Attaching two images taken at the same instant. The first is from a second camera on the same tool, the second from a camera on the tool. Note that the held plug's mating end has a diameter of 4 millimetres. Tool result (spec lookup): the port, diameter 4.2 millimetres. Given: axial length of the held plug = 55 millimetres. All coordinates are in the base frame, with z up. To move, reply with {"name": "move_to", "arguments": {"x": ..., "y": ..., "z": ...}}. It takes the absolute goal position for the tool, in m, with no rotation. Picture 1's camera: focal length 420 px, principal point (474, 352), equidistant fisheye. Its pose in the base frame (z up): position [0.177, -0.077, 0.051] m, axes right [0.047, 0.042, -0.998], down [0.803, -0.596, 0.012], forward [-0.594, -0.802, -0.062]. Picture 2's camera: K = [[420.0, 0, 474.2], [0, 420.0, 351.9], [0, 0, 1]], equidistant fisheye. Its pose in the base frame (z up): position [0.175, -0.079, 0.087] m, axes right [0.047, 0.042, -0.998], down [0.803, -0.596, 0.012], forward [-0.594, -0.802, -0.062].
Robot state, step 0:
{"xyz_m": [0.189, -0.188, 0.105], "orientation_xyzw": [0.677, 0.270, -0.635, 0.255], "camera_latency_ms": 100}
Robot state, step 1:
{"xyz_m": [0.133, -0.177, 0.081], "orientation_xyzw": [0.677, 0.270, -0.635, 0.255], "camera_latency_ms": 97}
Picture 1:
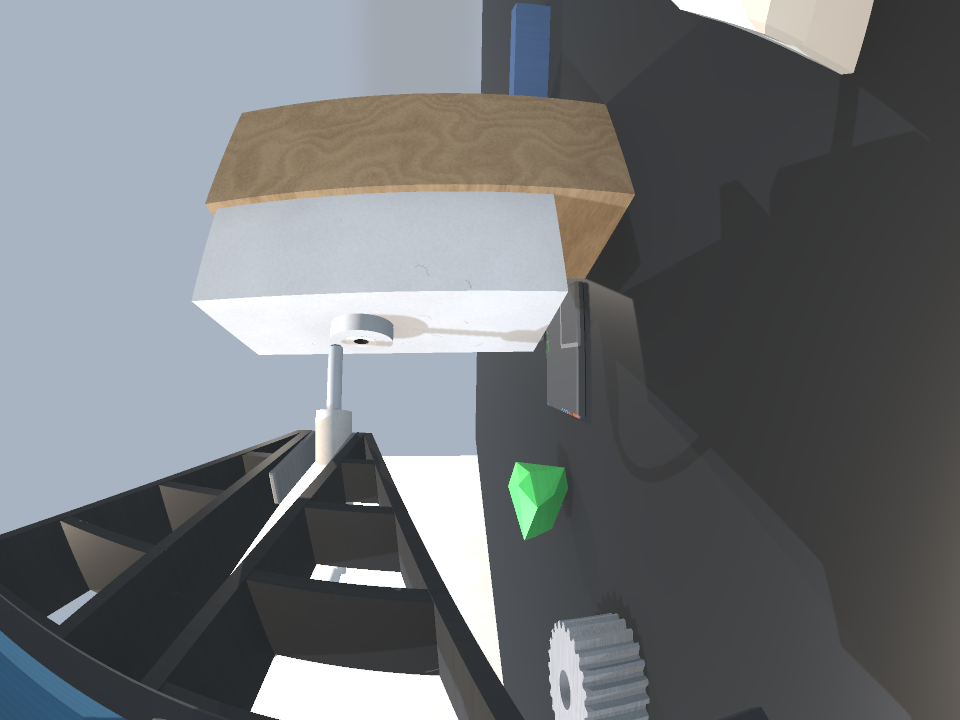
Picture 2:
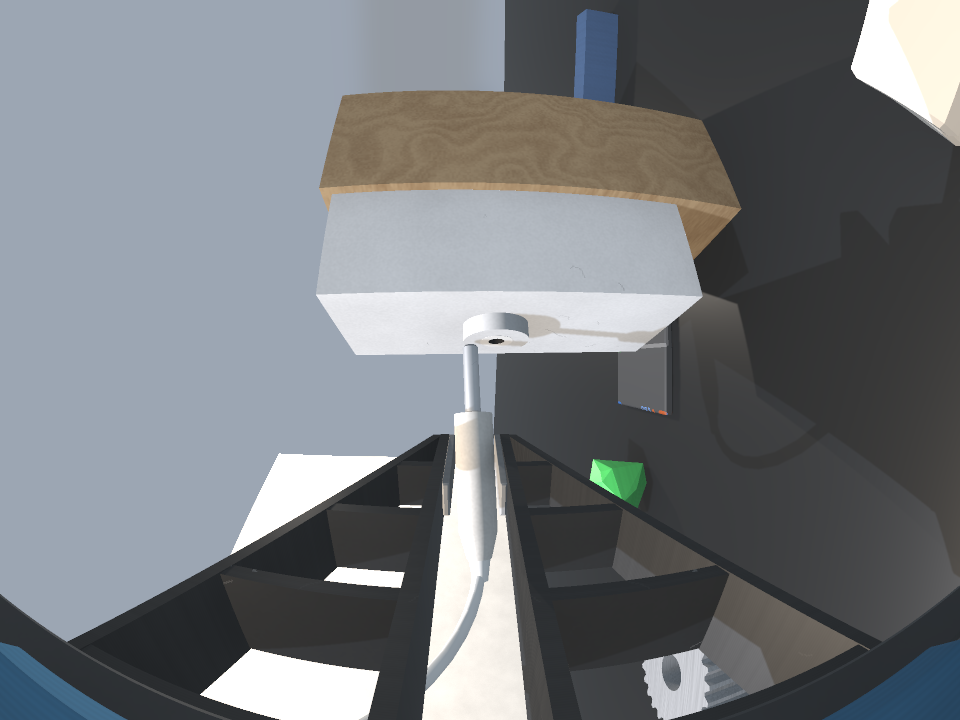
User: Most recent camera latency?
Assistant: 97 ms
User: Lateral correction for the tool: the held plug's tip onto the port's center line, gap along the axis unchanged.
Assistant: {"name": "move_to", "arguments": {"x": 0.133, "y": -0.177, "z": 0.074}}
